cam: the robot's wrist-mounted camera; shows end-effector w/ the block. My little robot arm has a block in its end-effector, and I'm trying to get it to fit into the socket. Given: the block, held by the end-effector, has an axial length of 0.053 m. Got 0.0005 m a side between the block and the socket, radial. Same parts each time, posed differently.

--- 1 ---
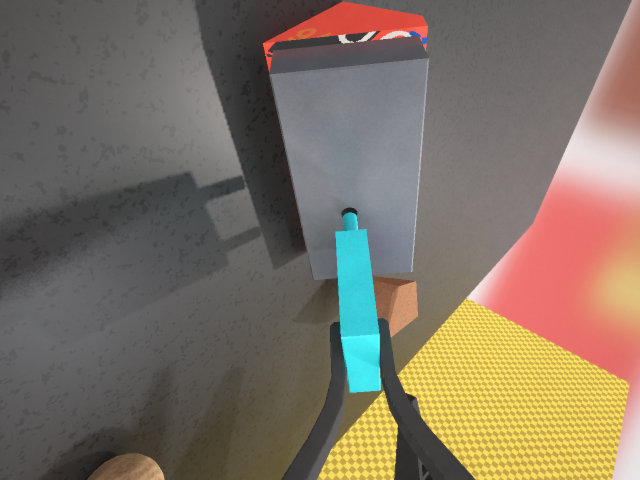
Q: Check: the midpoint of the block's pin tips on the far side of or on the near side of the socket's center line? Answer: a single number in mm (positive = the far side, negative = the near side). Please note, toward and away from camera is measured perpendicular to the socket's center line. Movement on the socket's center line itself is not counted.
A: 0.0

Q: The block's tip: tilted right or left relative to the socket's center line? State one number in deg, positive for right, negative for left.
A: 0

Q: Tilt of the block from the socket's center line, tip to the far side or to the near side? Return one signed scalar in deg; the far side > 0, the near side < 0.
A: 0
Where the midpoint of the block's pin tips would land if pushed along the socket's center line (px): (351, 235)
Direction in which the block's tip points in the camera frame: [-0.04, -0.73, 0.68]

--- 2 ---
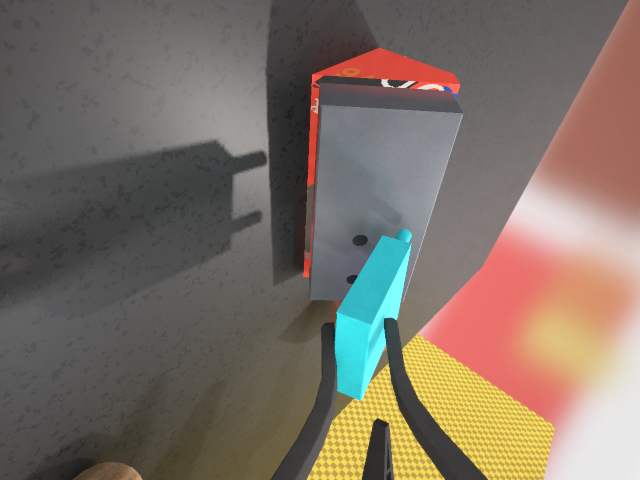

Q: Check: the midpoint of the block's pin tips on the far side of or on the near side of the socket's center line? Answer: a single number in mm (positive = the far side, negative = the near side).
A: -3.4

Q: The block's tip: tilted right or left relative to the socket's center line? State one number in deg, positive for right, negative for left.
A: 25

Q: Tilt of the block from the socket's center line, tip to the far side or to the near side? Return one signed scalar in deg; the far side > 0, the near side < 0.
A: 13
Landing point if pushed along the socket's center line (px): (399, 248)
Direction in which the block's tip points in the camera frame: [0.40, -0.54, 0.74]

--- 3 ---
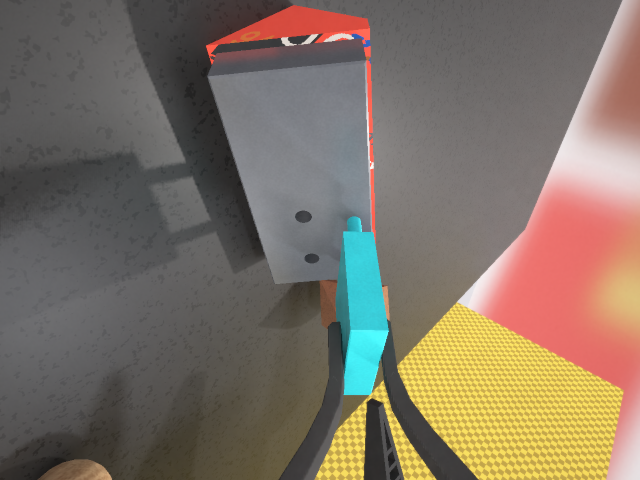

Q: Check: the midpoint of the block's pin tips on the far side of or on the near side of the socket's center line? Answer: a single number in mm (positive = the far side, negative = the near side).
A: 2.6

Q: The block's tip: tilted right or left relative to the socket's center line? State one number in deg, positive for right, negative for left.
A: 0

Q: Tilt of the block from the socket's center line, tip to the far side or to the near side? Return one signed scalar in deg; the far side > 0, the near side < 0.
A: 3
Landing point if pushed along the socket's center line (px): (350, 241)
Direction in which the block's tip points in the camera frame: [-0.04, -0.68, 0.73]

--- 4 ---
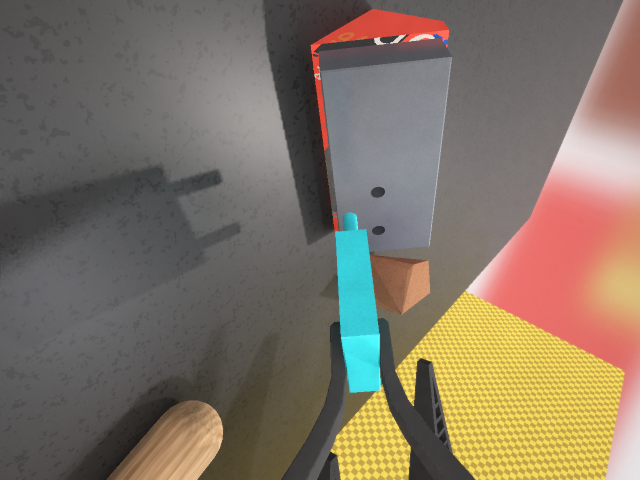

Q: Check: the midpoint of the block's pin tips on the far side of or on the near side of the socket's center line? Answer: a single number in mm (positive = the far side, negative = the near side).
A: -11.8

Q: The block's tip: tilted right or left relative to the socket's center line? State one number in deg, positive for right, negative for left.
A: 1

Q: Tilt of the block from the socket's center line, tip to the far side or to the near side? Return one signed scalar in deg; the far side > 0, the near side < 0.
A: 0
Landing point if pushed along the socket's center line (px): (347, 196)
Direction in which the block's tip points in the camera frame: [-0.04, -0.73, 0.68]

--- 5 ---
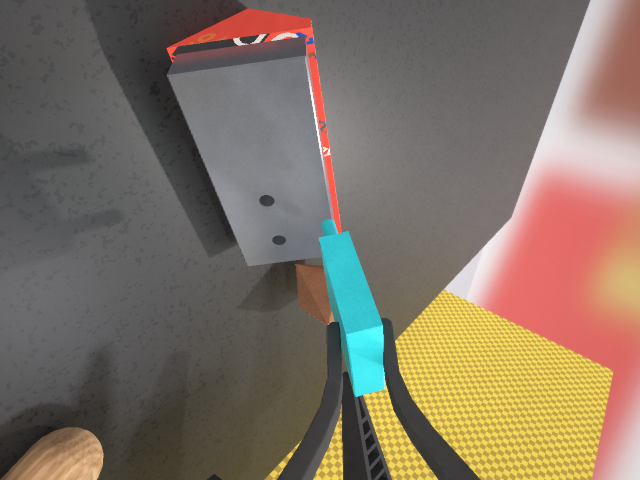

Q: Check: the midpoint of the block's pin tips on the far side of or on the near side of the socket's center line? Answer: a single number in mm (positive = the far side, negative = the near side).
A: -4.1

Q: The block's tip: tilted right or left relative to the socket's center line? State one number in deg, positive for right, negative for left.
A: -8

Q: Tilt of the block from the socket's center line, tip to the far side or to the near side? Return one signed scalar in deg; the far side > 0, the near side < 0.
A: 4
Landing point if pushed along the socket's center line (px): (328, 213)
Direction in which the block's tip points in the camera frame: [-0.22, -0.66, 0.72]

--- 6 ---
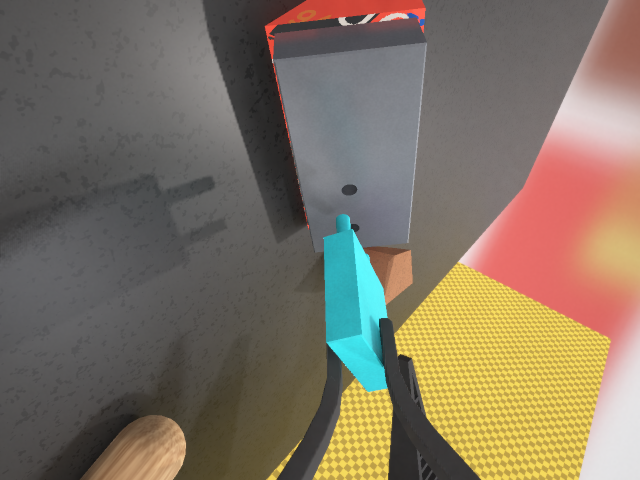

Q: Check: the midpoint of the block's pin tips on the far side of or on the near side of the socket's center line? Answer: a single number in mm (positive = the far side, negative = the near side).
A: 0.0

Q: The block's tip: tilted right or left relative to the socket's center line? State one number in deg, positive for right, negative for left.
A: 1

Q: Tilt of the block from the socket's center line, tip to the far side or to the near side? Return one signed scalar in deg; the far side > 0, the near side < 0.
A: 5
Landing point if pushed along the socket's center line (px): (350, 210)
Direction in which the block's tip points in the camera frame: [-0.04, -0.73, 0.68]

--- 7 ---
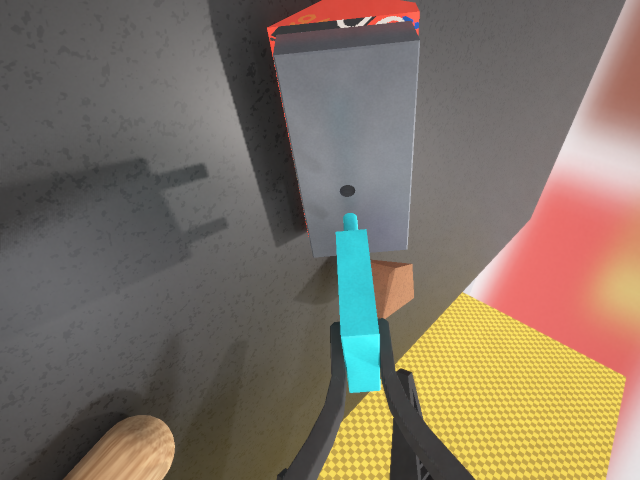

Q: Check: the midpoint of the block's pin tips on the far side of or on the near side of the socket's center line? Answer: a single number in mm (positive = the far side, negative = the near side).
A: -0.3

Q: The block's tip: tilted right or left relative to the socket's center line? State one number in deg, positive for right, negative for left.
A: 0

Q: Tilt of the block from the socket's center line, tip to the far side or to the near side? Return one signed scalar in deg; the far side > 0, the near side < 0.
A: 0
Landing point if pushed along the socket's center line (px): (349, 212)
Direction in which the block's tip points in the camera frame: [-0.04, -0.73, 0.69]

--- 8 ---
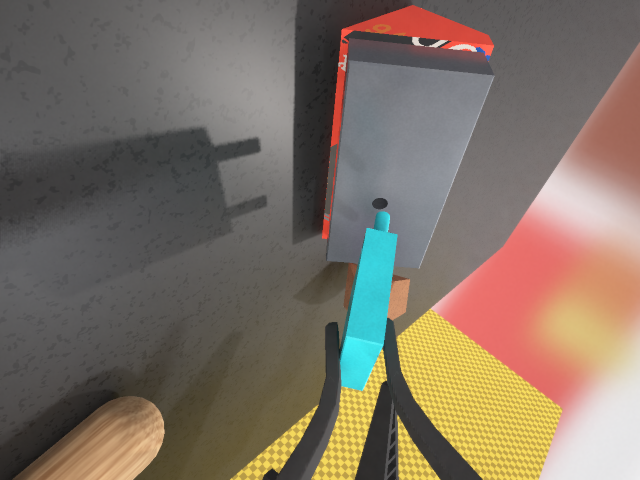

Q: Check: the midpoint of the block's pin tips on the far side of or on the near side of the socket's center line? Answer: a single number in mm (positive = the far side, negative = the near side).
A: -6.0

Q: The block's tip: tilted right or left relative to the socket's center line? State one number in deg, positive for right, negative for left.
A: 9

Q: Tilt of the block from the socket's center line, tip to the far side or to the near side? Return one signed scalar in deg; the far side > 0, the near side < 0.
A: -1
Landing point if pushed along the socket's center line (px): (376, 214)
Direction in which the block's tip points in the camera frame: [0.19, -0.75, 0.63]
